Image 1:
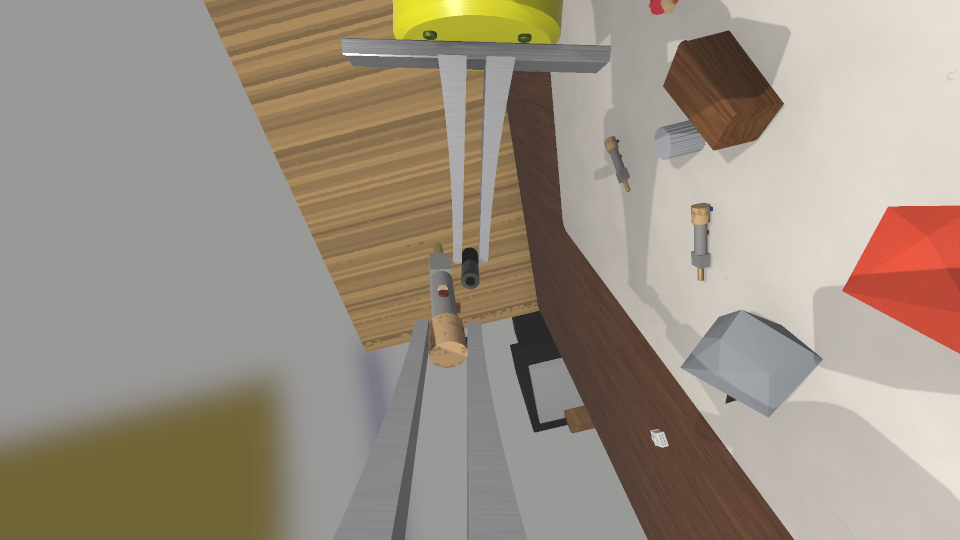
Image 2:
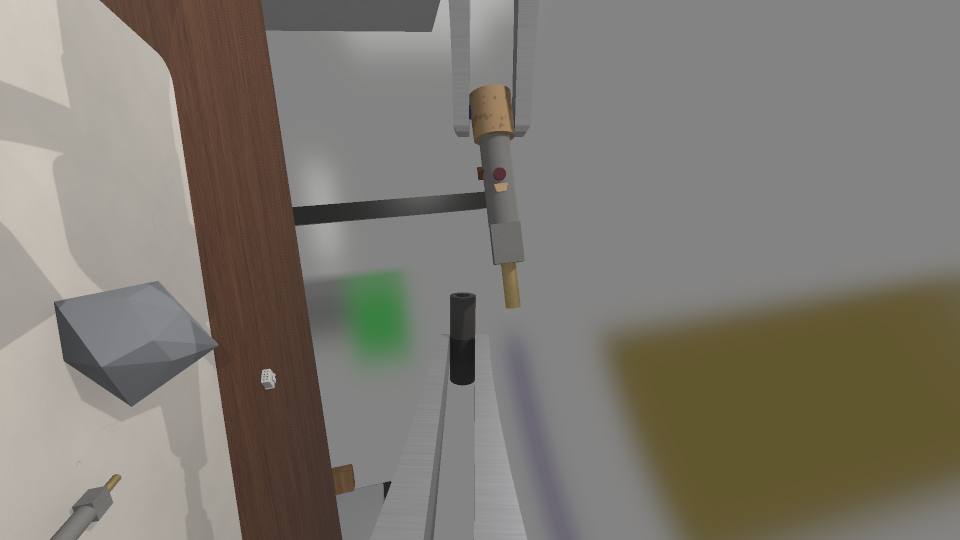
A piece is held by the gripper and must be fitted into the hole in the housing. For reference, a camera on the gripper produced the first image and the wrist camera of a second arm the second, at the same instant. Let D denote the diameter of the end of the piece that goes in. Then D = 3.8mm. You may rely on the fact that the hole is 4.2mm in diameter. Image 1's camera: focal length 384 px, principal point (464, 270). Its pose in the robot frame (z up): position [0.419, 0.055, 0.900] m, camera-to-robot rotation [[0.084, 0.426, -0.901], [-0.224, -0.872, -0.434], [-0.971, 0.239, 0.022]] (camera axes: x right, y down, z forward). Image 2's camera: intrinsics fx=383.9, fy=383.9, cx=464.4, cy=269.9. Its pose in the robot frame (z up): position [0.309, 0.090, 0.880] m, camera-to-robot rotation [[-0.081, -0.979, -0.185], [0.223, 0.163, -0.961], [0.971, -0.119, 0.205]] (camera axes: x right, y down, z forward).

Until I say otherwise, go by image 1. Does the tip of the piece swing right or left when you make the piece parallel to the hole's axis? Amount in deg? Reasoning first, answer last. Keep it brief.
Tip at (437, 246)
50 mm back along its center line: (447, 343)
If it were straight, that would be at (425, 319)
The difference has a component of 23.2 px right
At about 3.64 px/mm, that's 23.2 / 3.64 = 6.4 mm
Its tail end leans asin(6.4 / 50) = 7° that way, so its tip points left
Answer: Right, 7°
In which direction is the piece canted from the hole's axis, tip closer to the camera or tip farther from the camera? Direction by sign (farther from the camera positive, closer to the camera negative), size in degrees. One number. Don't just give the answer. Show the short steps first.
Tip at (437, 246)
50 mm back along its center line: (447, 343)
If it were straight, that would be at (425, 319)
The difference has a component of 25.4 px farther from the camera
At about 2.98 px/mm, that's 25.4 / 2.98 = 8.5 mm
Its tail end leans asin(8.5 / 50) = 10° that way, so its tip points closer to the camera
Answer: -10
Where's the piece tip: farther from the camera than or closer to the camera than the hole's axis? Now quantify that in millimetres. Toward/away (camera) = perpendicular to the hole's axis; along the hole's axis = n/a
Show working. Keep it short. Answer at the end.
Image 1: tip at (437, 246), hole at (470, 281)
Image 2: tip at (513, 307), hole at (462, 295)
Let g be the gap along the axis, d the offset away from image 1's camera, and s the offset to the right in image 1
s ≈ -13.8 mm
In image 1 it looks -13.5 mm out along the axis: 0.47 g + 0.88 d + 0.08 s = -13.5
In image 2 it looks -3.0 mm out along the axis: 0.97 g + 0.23 d + 0.02 s = -3.0
Solving: g = 0.6 mm, d = -14.4 mm
Answer: Closer, 14.4 mm
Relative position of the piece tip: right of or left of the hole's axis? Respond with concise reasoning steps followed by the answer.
Tip at (437, 246), hole at (470, 281)
Gap along the axis ≈ 0.5 mm
Pushed straight in, it lands at (437, 246)
Its miss has a component of 34.9 px left
Scale that way ≈ 2.53 px/mm
Offset = 34.9 / 2.53 = 13.8 mm
Answer: Left
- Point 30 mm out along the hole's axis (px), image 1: (471, 323)
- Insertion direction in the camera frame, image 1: [0.00, -0.45, 0.90]
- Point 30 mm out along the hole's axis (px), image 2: (463, 190)
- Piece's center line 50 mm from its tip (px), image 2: (491, 111)
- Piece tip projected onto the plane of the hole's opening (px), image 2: (513, 309)
